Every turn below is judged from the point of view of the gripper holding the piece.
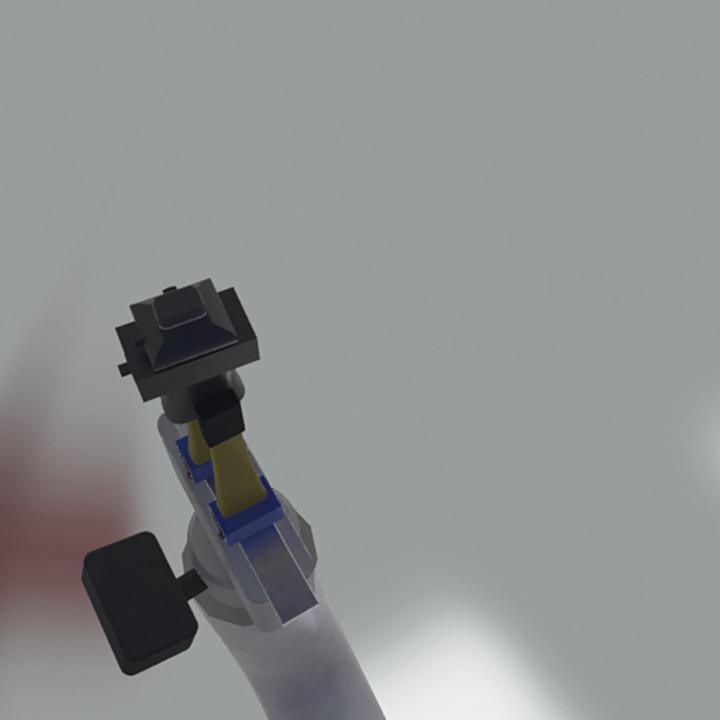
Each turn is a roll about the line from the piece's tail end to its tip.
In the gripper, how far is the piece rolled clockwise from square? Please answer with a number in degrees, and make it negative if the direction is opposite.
-6
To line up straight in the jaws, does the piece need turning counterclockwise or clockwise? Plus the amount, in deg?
Clockwise, 6 degrees
